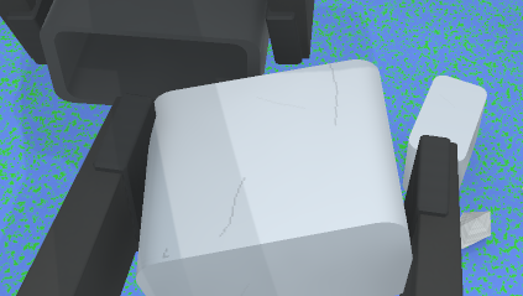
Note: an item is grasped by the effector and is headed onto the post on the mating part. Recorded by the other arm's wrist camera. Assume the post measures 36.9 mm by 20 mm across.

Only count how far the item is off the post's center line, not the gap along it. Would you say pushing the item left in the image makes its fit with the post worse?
No
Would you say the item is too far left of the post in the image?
No
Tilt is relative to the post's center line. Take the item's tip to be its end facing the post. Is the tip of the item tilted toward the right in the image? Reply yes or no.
no
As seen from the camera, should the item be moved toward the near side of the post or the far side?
near
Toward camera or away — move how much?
2.9 mm toward the camera.
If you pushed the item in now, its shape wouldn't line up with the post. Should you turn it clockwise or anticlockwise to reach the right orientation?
Turn it clockwise.
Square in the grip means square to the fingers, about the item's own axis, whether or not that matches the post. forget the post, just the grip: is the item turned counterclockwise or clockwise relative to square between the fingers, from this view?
counterclockwise
